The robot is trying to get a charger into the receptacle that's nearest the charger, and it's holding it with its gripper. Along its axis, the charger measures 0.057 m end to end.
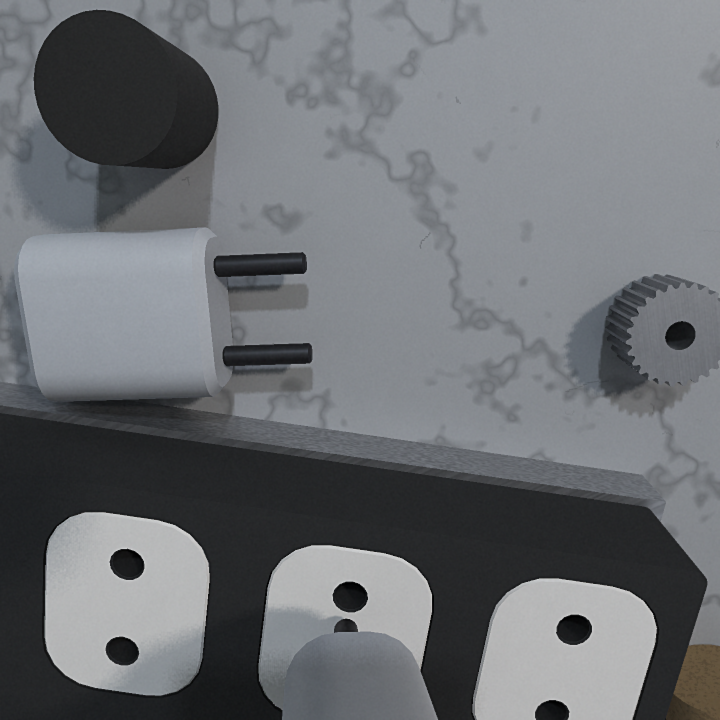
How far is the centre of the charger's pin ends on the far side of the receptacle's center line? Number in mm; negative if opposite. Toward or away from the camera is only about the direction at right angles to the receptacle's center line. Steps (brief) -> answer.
Tip at [345, 681], receptacle at [343, 640]
Gap along the axis ≈ 5.4 mm
Pushed straight in, it lands at [347, 661]
Its miss has a component of 20.2 px farther from the camera
Scale that way ≈ 4.52 px/mm
Offset = 20.2 / 4.52 = 4.5 mm
Answer: +4.5

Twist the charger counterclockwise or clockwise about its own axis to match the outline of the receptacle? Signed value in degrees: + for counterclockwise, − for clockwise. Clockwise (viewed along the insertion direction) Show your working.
Across its tip, its midline runs from [333, 682] to [356, 681]
Matched to the receptacle, that would run from [334, 680] to [356, 682]
So it's rolled about 7° counterclockwise
Answer: -7

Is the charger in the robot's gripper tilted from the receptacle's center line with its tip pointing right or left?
Left

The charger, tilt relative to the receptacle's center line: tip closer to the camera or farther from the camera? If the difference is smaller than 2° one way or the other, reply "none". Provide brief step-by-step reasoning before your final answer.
If it were straight, the charger would be seen about 41° from end-on
It's seen about 26° from end-on
Its back end leans 41 - 26 = 15° closer to the camera, so its tip points farther from the camera
Answer: Farther

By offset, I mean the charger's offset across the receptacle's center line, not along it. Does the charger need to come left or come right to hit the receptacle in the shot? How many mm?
Left, 1.0 mm

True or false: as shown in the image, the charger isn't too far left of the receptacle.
True
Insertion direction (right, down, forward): [0.04, -0.26, 0.97]
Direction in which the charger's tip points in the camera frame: [-0.07, 0.00, 1.00]
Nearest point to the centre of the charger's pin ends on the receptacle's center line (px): [341, 660]
